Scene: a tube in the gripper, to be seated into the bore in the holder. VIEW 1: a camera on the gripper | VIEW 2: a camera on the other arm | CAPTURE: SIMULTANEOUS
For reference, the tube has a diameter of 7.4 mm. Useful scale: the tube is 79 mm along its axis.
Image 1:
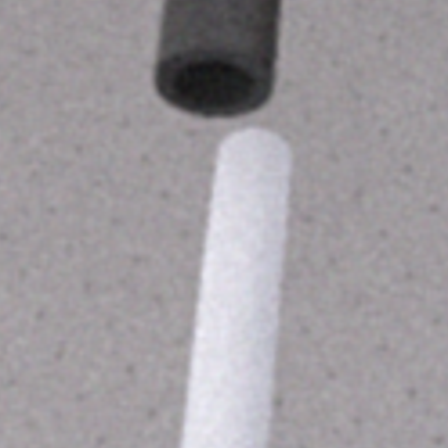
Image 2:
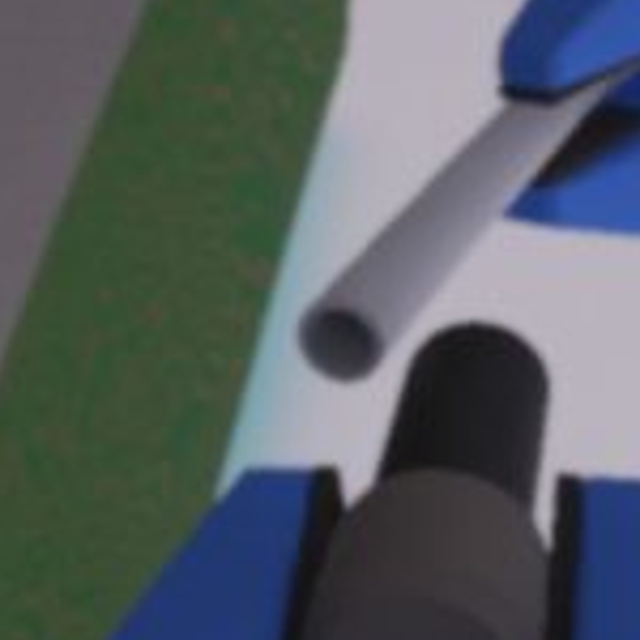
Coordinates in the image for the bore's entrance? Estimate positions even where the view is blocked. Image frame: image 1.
(213, 84)

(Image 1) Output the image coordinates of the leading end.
(255, 154)

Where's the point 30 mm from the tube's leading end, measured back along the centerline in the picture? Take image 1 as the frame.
(230, 389)

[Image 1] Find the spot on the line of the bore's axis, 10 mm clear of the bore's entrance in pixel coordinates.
(205, 169)

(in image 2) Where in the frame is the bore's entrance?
(477, 387)

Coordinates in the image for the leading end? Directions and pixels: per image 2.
(339, 341)

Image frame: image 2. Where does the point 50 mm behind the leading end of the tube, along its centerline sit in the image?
(512, 145)

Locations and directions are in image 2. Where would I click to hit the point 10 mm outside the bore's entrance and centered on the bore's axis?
(489, 334)

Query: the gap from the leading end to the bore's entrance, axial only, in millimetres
0.9 mm

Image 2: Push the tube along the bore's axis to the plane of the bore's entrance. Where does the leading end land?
(338, 346)

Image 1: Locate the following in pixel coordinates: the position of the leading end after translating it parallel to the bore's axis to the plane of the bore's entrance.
(255, 148)

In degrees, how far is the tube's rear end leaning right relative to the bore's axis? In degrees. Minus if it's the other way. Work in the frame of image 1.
-1

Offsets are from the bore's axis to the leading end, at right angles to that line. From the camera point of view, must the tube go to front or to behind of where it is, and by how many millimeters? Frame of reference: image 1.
To front, 10.5 mm

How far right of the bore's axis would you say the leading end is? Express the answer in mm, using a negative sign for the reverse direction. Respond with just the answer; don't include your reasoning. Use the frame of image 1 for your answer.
4.7

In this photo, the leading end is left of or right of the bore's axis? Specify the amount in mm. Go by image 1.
Right, 4.7 mm

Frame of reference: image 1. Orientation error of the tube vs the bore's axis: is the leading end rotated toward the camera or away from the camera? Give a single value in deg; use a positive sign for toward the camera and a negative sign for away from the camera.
-11
